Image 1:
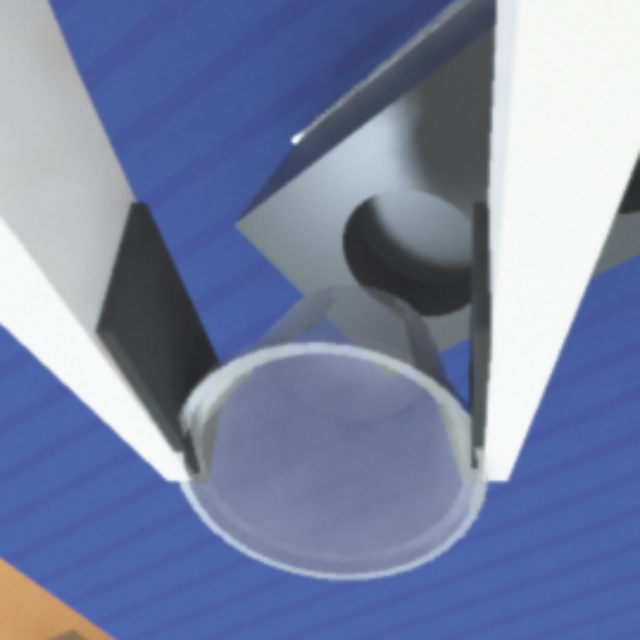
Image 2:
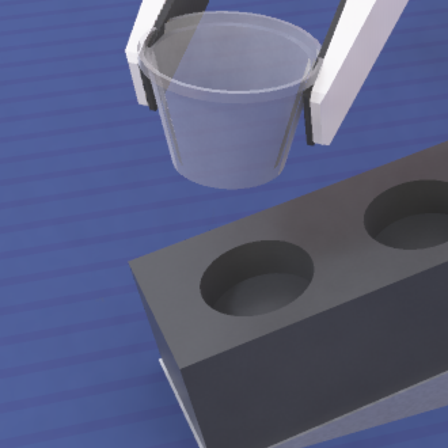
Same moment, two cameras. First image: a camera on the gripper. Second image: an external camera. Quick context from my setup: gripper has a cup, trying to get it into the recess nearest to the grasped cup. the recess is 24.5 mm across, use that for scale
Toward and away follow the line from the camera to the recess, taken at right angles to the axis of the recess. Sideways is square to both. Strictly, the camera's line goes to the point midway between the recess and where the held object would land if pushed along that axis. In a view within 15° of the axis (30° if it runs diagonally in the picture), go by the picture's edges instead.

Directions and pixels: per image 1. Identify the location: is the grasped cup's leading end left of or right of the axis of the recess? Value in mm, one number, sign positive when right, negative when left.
-1.8
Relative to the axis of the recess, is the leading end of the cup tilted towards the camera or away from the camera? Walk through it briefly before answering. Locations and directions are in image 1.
If it were straight, the cup would be seen about 46° from end-on
It's seen about 34° from end-on
Its rear end leans 46 - 34 = 12° towards the camera, so its leading end points away from the camera
Final answer: away
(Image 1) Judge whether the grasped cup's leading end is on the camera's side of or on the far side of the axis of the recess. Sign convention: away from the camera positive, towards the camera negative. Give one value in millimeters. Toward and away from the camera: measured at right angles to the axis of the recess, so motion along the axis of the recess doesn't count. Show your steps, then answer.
Image 1: leading end at x=356, y=357, recess at x=414, y=257
Image 2: leading end at x=228, y=159, recess at x=256, y=277
Let g be the gap along the axis, d the offset away from image 1's camera, and s the offset to the right in image 1
s ≈ -1.8 mm
In image 1 it looks 15.5 mm out along the axis: 0.61 g + 0.79 d + 0.01 s = 15.5
In image 2 it looks 24.0 mm out along the axis: 0.78 g - 0.39 d - 0.49 s = 24.0
Solving: g = 28.5 mm, d = -2.3 mm
Final answer: -2.3
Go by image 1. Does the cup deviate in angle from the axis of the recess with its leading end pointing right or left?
left
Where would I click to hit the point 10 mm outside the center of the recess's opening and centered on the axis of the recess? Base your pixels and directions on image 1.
x=398, y=294
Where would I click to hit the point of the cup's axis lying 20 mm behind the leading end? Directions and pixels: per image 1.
x=336, y=452
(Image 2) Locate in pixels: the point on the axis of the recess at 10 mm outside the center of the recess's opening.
x=247, y=240
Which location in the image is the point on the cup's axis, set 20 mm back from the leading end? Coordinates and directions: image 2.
x=231, y=68
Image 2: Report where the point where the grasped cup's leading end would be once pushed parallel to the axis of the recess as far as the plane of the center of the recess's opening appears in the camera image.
x=257, y=267
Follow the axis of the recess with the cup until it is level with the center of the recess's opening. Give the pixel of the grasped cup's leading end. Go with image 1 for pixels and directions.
x=408, y=241
